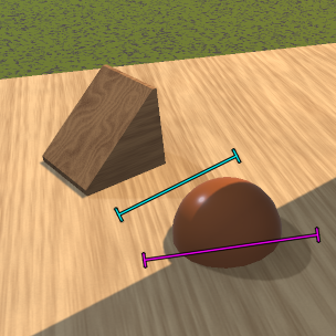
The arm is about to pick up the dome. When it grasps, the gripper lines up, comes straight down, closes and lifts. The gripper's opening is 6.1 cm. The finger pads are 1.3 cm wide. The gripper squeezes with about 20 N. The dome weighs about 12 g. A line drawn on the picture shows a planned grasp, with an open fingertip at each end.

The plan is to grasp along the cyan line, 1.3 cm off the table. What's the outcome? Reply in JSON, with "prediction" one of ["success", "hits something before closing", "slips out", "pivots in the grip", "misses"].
{"prediction": "misses"}
